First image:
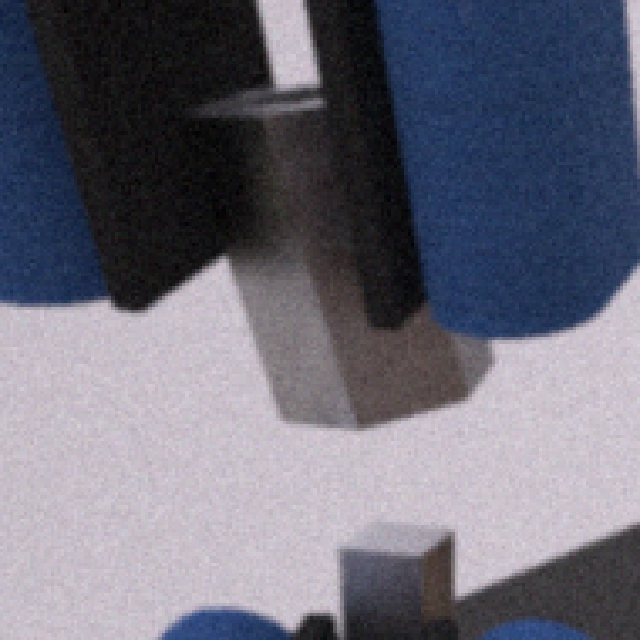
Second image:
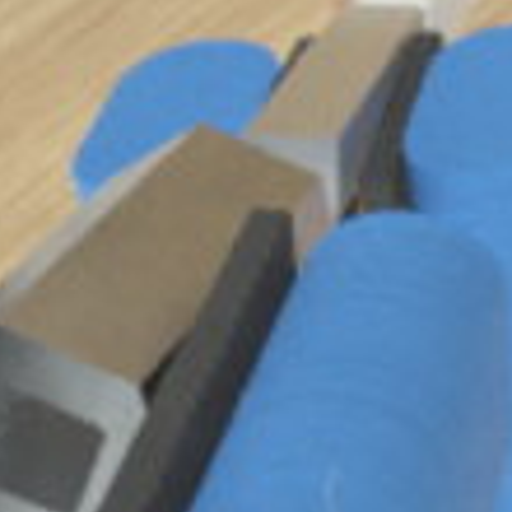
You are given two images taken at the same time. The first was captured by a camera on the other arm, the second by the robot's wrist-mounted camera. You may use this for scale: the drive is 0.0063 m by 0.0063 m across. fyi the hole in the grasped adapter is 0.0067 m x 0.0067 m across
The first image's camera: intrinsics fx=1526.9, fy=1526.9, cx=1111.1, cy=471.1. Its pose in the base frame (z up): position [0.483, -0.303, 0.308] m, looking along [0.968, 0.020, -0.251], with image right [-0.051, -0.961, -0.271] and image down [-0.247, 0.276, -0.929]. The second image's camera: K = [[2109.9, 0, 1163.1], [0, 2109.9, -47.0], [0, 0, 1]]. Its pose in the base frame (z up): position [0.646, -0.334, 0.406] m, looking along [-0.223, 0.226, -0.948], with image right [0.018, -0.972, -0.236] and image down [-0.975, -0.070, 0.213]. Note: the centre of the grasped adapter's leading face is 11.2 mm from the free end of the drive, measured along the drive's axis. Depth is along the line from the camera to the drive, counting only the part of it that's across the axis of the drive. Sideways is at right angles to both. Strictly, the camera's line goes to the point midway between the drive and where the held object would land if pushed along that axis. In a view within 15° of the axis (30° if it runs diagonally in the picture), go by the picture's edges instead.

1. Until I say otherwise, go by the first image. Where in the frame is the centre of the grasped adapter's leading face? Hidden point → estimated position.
(392, 393)
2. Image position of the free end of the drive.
(397, 538)
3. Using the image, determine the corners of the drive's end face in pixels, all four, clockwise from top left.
(335, 547), (376, 520), (456, 529), (419, 556)
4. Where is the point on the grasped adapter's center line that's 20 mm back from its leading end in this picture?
(314, 131)
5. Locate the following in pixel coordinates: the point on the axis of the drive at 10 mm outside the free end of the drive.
(393, 414)
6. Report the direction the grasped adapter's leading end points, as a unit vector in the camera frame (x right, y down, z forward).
[0.08, 0.91, 0.41]
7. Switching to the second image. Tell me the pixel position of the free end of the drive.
(287, 180)
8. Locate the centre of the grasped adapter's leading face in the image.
(231, 231)
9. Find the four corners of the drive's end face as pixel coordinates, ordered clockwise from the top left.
(237, 134), (336, 138), (337, 226), (239, 223)
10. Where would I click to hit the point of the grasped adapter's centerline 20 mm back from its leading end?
(56, 421)
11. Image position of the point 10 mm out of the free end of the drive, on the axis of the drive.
(247, 240)
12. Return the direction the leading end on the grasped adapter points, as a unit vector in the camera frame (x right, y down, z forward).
[0.06, -0.38, 0.92]
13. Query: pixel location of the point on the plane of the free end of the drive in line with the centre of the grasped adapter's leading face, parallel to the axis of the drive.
(278, 165)
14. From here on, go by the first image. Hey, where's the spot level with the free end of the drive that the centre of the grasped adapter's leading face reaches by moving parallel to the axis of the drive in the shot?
(396, 532)
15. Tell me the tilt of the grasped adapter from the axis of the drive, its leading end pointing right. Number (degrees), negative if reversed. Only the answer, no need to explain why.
13
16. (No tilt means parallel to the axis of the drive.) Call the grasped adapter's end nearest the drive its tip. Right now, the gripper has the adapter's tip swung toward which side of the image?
Right
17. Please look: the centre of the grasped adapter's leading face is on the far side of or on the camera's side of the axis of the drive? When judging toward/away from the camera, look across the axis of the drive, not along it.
Far side
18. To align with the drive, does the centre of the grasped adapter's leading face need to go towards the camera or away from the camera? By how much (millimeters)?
Towards, 1 mm
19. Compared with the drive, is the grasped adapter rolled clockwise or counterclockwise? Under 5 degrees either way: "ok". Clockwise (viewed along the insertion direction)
Clockwise
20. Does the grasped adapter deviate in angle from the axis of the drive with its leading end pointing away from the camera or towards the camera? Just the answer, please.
Away
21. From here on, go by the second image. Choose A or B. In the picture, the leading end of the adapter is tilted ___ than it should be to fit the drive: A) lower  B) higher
B
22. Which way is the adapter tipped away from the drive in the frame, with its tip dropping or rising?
rising
